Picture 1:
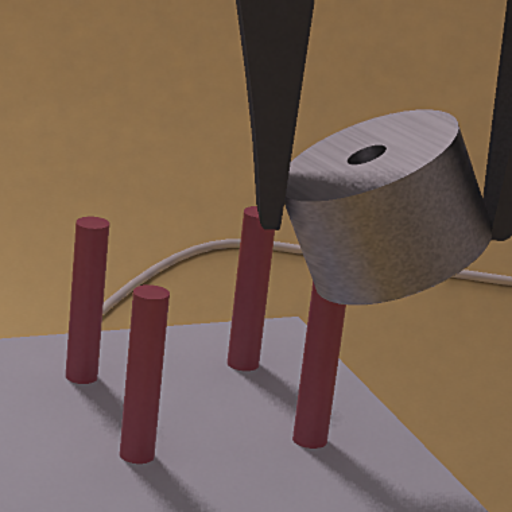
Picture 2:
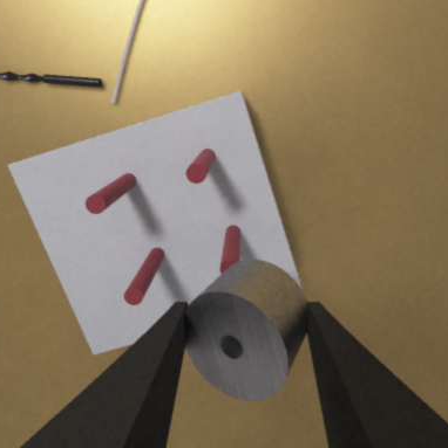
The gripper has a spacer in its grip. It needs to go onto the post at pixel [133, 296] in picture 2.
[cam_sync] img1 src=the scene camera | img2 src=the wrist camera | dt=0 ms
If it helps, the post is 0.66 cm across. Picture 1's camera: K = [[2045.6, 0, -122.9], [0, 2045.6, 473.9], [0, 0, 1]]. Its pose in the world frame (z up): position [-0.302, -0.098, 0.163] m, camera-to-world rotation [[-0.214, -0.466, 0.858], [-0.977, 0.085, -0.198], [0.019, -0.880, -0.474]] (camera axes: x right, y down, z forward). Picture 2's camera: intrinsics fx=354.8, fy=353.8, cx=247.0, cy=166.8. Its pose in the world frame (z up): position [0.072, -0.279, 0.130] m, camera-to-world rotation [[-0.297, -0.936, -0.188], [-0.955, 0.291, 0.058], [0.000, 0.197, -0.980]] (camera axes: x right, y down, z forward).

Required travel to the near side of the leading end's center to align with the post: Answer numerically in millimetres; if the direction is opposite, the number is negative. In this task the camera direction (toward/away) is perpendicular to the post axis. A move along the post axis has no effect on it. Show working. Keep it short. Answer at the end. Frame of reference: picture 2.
Picture 2: leading end at (261, 305), post at (133, 296)
Picture 1: leading end at (402, 258), post at (151, 292)
Let g be the gap along the axis, d the offset away from picture 2's camera, and s the offset to the right in picture 2
s ≈ 42.0 mm
In picture 2 it looks -14.5 mm out along the axis: 0.58 g + 0.79 d - 0.22 s = -14.5
In picture 1 it looks 9.4 mm out along the axis: 0.92 g - 0.38 d - 0.07 s = 9.4
Solving: g = 8.2 mm, d = -12.7 mm
Answer: -12.7
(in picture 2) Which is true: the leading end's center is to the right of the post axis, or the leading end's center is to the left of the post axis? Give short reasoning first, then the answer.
Leading end at (261, 305), post at (133, 296)
Gap along the axis ≈ 8.2 mm
Pushed straight on, it lands at (260, 292)
Its miss has a component of 122.2 px right
Scale that way ≈ 2.91 px/mm
Offset = 122.2 / 2.91 = 42.0 mm
Answer: right
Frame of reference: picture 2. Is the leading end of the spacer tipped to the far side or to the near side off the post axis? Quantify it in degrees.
near side, 7 degrees
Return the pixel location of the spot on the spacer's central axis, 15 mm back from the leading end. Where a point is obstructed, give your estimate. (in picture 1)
(377, 184)
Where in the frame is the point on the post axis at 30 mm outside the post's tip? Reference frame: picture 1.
(165, 132)
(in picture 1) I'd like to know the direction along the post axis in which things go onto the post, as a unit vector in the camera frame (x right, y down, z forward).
[-0.02, 0.88, 0.47]
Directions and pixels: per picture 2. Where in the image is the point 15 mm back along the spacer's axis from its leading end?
(241, 333)
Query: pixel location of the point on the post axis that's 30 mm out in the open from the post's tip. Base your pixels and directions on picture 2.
(97, 360)
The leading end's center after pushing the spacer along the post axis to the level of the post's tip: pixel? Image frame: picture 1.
(396, 300)
